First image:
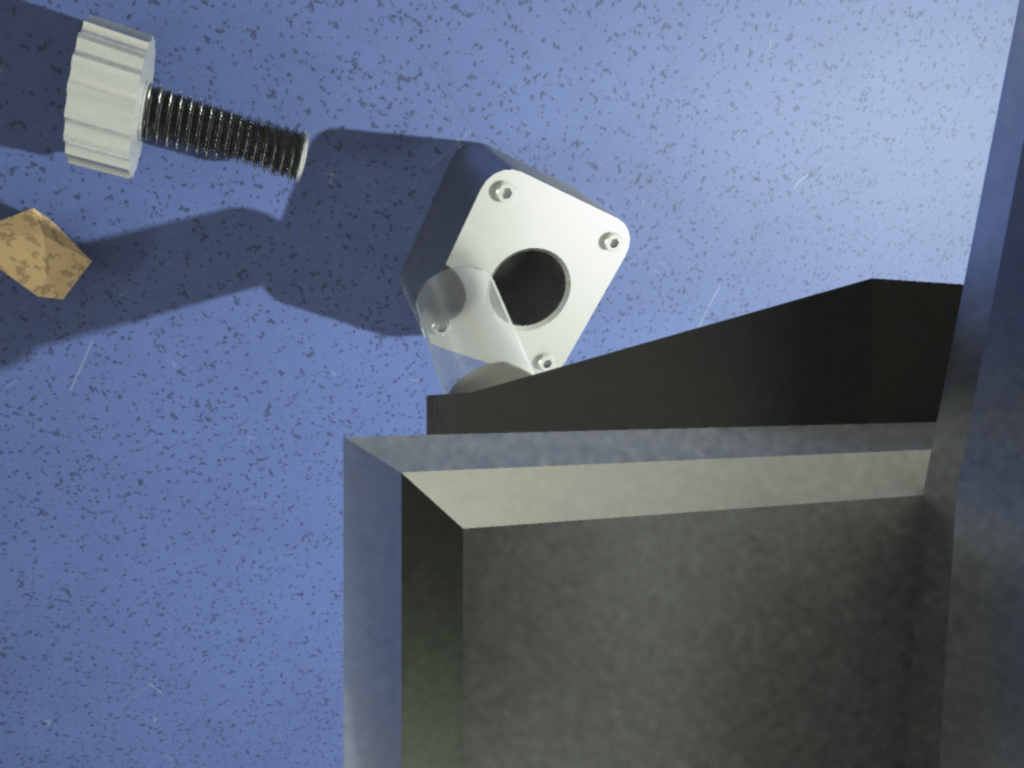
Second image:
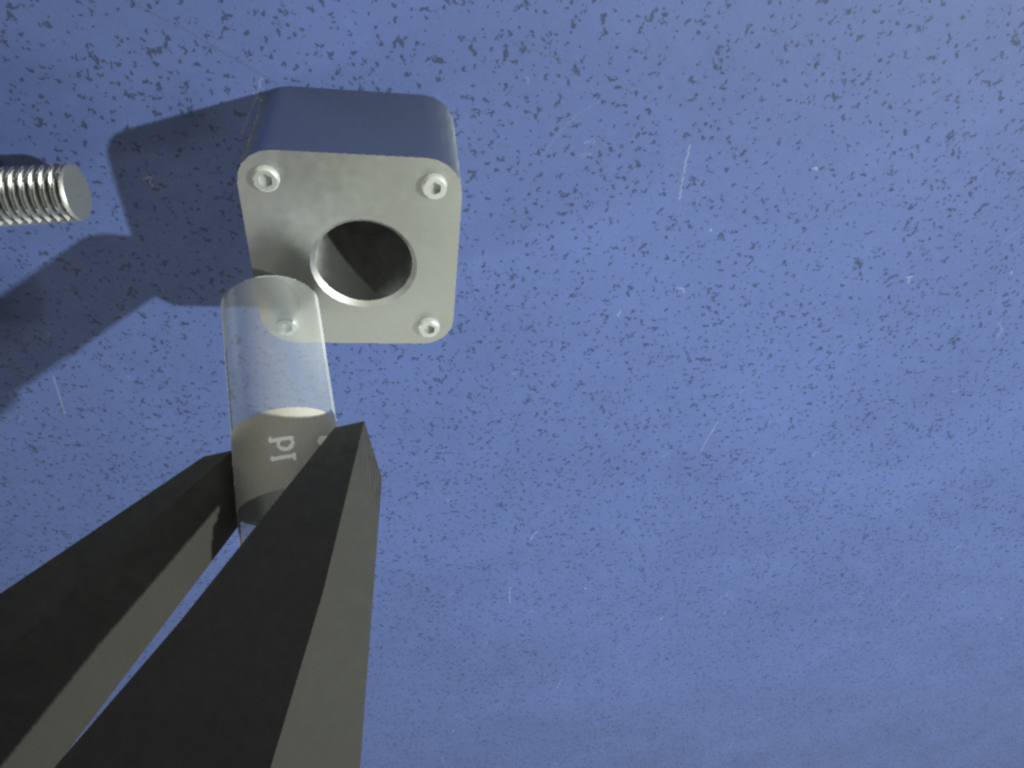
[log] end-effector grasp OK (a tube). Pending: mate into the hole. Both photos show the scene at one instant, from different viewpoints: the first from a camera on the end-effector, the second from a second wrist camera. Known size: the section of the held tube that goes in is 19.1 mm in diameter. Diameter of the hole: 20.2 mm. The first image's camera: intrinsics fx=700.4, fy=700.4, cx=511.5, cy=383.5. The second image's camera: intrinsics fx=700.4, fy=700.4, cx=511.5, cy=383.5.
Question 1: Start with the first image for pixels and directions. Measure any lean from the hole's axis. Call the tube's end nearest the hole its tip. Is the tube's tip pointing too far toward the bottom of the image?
No
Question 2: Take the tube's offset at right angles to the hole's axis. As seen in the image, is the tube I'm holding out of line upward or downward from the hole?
upward
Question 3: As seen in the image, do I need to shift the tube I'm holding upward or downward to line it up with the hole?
downward
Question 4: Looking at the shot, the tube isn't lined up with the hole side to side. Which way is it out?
Left
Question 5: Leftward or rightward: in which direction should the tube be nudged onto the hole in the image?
Rightward
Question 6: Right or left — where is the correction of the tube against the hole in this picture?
Right
